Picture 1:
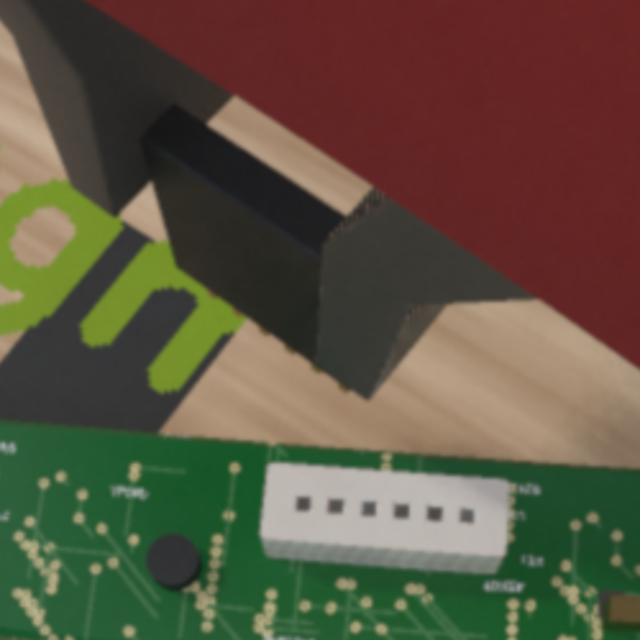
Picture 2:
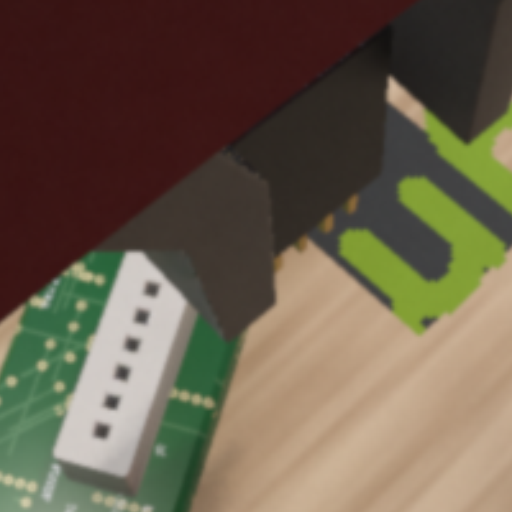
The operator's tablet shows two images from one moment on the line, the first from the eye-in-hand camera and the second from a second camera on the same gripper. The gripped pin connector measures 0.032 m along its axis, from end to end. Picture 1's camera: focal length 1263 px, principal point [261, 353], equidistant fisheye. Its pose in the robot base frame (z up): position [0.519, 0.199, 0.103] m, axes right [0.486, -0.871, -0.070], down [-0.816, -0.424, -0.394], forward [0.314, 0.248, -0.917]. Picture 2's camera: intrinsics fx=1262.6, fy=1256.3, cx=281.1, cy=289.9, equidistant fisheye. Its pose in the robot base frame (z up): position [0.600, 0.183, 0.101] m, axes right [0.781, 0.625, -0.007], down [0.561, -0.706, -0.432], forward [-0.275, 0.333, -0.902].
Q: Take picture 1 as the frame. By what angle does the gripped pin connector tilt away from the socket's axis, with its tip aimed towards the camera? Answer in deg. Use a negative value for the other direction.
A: -1.2

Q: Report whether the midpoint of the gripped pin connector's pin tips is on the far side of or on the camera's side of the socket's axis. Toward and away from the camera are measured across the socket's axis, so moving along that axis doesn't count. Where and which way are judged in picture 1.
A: far side

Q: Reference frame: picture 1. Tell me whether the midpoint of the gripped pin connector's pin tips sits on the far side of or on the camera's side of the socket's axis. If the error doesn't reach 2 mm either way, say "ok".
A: far side

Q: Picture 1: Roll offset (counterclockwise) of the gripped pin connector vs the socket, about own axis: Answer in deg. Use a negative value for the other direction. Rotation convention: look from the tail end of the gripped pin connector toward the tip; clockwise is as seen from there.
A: -32.7

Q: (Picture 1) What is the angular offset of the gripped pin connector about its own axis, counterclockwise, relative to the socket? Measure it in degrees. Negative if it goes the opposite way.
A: -32.7
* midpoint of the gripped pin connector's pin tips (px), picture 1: [278, 339]
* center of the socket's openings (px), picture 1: [385, 509]
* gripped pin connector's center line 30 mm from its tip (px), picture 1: [259, 200]
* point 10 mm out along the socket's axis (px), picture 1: [388, 481]
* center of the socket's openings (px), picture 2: [126, 358]
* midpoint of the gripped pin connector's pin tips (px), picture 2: [288, 257]
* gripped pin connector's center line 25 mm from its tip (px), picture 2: [281, 128]
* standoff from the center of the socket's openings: 0.86 cm
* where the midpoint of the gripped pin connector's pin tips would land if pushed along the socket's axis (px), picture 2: [288, 292]
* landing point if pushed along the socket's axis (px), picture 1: [283, 371]

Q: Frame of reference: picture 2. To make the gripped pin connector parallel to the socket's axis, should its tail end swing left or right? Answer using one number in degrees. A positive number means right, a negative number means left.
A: 1.2

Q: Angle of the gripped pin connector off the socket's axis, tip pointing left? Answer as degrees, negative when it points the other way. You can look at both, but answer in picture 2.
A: -1.2
